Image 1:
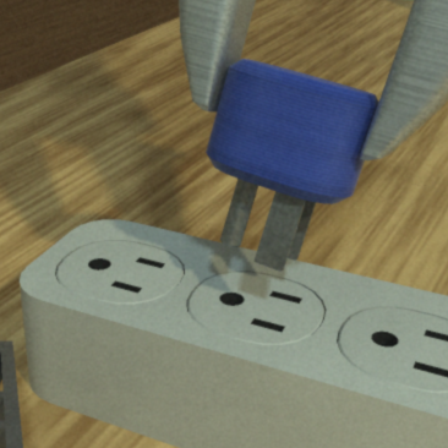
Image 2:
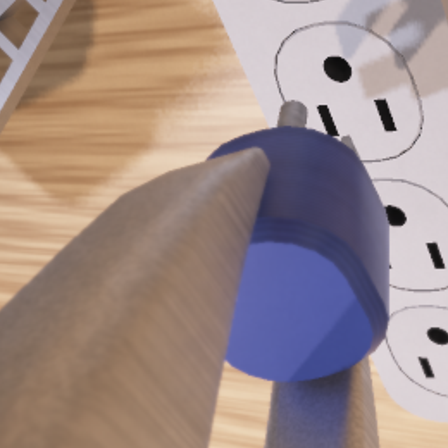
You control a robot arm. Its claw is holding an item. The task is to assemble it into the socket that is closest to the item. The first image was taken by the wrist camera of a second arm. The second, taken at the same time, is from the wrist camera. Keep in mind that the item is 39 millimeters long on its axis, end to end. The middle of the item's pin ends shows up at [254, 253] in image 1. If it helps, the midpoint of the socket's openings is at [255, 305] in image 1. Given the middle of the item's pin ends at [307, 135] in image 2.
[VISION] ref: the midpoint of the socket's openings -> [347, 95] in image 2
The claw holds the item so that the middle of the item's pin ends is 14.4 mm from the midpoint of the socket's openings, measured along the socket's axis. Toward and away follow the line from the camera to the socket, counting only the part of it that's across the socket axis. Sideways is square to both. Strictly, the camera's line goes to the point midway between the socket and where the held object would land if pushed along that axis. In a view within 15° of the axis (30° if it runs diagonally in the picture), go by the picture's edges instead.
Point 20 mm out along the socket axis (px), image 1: [262, 228]
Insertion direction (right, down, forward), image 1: [-0.01, 0.86, 0.52]
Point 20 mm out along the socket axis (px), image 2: [303, 157]
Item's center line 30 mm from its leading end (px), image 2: [287, 266]
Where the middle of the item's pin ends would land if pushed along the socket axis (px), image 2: [338, 93]
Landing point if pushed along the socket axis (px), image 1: [249, 307]
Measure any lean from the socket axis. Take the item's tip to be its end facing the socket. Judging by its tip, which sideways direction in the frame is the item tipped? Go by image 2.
Left
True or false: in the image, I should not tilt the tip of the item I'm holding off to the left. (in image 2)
True
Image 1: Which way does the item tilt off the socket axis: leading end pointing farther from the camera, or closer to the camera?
Closer
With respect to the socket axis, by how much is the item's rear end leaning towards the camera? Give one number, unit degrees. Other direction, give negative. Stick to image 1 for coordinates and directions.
-15
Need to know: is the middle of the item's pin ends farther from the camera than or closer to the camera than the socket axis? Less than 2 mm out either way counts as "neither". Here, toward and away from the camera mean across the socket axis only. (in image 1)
neither
